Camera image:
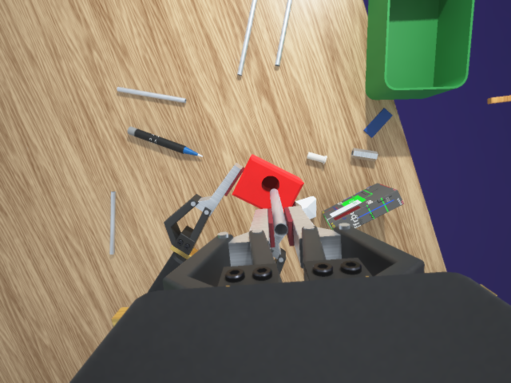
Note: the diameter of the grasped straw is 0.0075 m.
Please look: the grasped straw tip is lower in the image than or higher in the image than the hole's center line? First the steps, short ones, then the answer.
Tip at [274, 192], hole at [270, 184]
Gap along the axis ≈ 8.9 mm
Pushed straight in, it lands at [273, 190]
Its miss has a component of 6.2 px down in the image
Scale that way ≈ 1.09 px/mm
Offset = 6.2 / 1.09 = 5.7 mm
=> Lower
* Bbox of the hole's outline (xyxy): [261, 175, 279, 193]
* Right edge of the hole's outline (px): [279, 184]
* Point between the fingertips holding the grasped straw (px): [278, 218]
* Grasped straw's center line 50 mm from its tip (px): [276, 206]
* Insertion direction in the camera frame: [0.03, -0.18, 0.98]
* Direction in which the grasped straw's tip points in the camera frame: [0.03, -0.18, 0.98]
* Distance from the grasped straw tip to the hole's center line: 6.4 mm
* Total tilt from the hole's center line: 0 degrees
